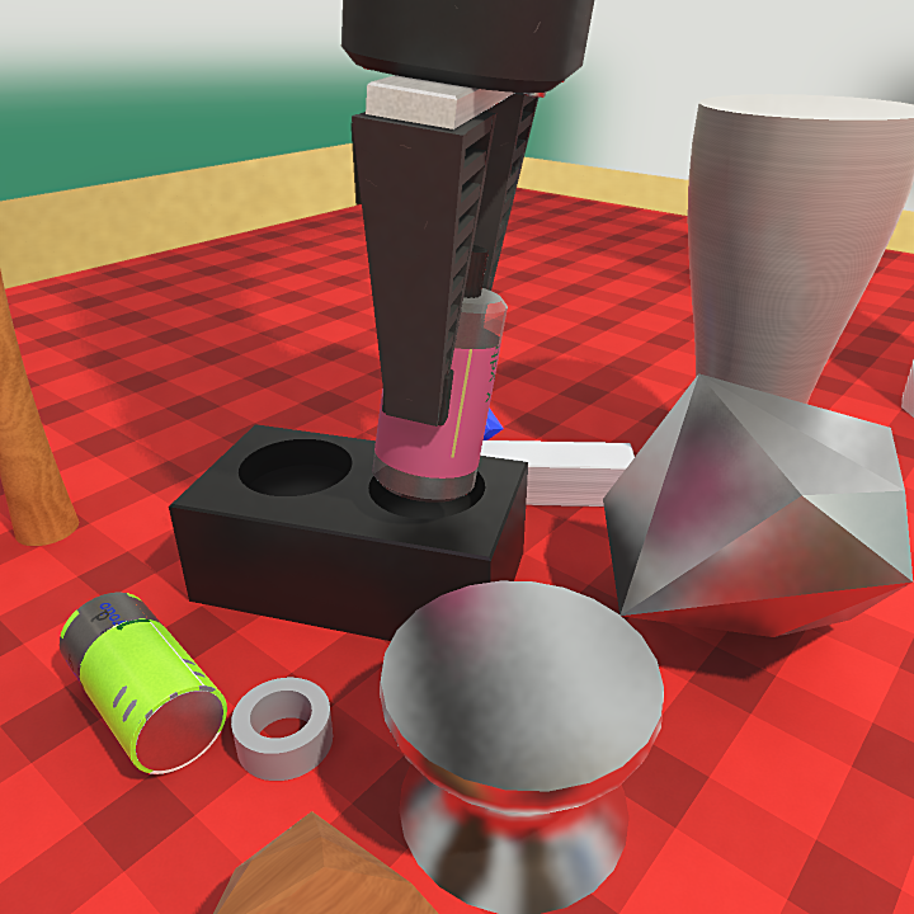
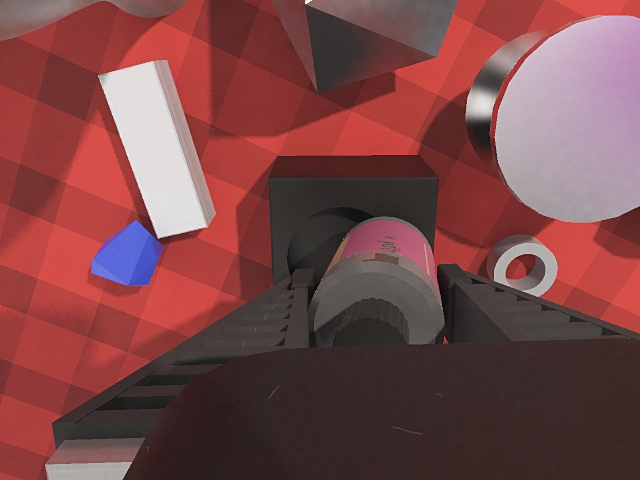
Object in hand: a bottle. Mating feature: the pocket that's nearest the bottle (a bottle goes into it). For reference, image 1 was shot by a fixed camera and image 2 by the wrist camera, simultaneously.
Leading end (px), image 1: (422, 481)
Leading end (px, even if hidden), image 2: (384, 262)
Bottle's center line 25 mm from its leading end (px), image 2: (381, 285)
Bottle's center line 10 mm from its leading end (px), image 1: (427, 451)
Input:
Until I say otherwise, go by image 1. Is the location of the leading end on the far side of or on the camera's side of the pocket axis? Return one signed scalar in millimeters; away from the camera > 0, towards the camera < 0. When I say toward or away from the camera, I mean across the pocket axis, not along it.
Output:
-14.1
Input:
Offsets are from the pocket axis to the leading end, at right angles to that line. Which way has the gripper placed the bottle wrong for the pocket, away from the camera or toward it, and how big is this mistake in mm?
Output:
Toward the camera, 14.1 mm.
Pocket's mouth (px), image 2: (341, 259)
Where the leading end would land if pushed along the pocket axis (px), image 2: (381, 250)
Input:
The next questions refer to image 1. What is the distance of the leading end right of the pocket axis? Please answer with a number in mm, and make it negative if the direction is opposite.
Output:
-1.3
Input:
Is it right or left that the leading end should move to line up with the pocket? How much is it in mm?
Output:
1.3 mm right
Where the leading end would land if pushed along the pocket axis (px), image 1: (423, 510)
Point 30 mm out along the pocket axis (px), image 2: (344, 297)
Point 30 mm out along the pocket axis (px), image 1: (425, 402)
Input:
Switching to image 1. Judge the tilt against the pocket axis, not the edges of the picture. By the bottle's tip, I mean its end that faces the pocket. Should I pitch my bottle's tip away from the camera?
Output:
Yes.
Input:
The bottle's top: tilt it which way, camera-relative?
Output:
Toward the camera.
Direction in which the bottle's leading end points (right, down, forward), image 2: [0.16, -0.22, 0.96]
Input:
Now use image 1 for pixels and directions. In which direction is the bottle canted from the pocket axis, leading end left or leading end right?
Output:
Left
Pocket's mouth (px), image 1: (427, 485)
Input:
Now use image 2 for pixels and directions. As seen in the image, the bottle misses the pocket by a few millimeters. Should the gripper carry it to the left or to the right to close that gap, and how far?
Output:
To the left, 14.2 mm
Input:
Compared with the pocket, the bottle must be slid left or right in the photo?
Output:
Left
